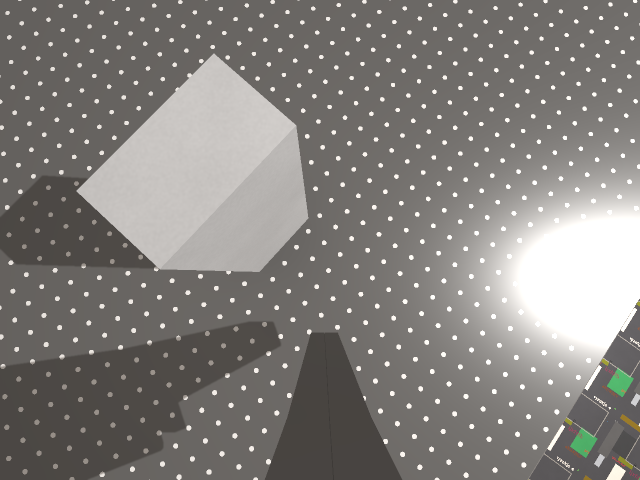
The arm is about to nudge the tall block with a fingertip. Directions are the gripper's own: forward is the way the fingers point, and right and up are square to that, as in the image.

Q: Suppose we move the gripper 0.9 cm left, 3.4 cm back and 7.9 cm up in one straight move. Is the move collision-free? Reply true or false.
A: false

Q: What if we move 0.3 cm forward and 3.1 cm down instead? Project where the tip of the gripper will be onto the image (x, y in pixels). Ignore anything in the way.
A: (322, 402)

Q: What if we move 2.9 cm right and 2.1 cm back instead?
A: (408, 377)

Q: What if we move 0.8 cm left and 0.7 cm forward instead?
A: (305, 335)

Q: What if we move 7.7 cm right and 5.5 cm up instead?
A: (531, 213)
